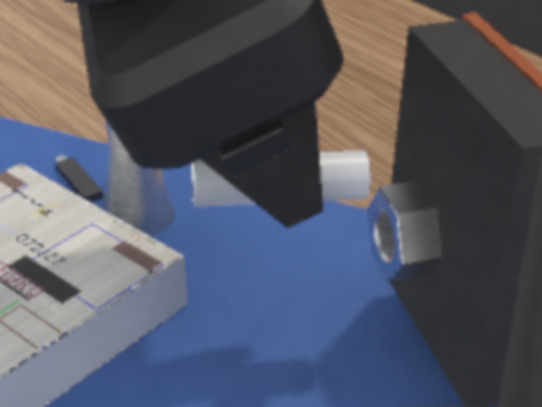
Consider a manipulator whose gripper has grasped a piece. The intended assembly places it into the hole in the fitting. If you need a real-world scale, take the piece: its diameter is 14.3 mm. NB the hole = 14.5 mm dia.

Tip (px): (364, 174)
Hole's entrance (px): (383, 234)
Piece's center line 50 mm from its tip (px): (195, 182)
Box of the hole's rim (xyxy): [374, 210, 392, 258]
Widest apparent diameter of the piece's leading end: 48 px
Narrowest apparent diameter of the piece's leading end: 10 px
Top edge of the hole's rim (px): (379, 210)
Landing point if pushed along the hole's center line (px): (374, 173)

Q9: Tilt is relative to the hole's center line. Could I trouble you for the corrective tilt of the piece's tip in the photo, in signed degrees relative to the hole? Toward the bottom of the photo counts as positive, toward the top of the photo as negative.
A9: -7°

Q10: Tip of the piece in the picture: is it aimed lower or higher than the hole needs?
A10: lower
